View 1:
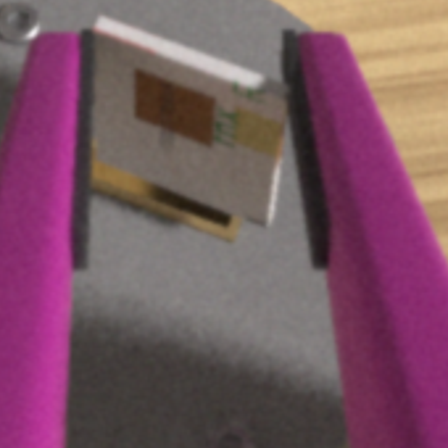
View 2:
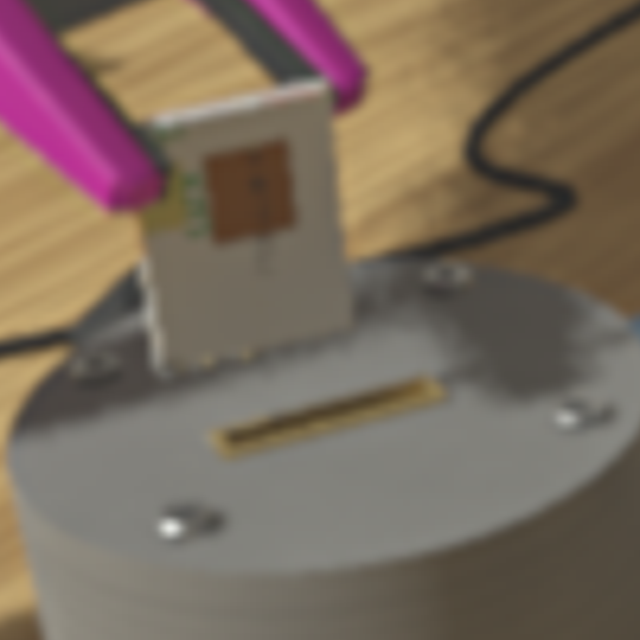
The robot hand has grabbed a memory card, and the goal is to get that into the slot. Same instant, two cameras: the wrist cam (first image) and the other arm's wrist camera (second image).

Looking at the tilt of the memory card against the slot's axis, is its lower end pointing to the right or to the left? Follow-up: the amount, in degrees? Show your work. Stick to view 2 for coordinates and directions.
Lower end at (256, 347)
30 mm back along its center line: (228, 120)
If it were straight, that would be at (222, 112)
The difference has a component of 5.5 px to the right
At about 8.78 px/mm, that's 5.5 / 8.78 = 0.6 mm
Its top leans asin(0.6 / 30) = 1° that way, so its lower end points to the left
So: 1° left

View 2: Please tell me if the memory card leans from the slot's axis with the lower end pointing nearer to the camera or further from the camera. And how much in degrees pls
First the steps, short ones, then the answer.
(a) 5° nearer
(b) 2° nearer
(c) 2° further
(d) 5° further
Lower end at (256, 347)
30 mm back along its center line: (228, 120)
If it were straight, that would be at (222, 112)
The difference has a component of 7.9 px nearer to the camera
At about 3.01 px/mm, that's 7.9 / 3.01 = 2.6 mm
Its top leans asin(2.6 / 30) = 5° that way, so its lower end points further from the camera
So: d

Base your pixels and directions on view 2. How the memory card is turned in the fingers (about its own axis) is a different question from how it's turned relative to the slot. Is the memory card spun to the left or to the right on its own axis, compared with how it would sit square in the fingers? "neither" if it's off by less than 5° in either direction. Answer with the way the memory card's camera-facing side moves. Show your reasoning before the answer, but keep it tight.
Across its lower end, its midline runs from (160, 371) to (351, 324)
Square in the fingers, that would run from (178, 388) to (331, 308)
So it's rolled about 23° to the left
So: left

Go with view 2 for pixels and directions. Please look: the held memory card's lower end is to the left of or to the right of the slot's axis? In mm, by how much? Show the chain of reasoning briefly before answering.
Lower end at (256, 347), slot at (327, 413)
Gap along the axis ≈ 9.7 mm
Pushed straight in, it lands at (267, 418)
Its miss has a component of 59.9 px to the left
Scale that way ≈ 8.24 px/mm
Offset = 59.9 / 8.24 = 7.3 mm
So: 7.3 mm left
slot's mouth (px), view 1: (144, 181)
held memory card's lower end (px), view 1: (183, 187)
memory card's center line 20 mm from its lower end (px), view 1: (187, 109)
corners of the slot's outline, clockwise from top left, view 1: (64, 136), (238, 201), (228, 228), (52, 161)
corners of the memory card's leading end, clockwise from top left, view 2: (157, 366), (348, 320), (354, 328), (162, 375)
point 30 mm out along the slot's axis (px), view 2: (296, 184)
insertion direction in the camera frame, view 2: [0.06, 0.90, 0.44]
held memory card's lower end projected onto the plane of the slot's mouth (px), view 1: (184, 216)
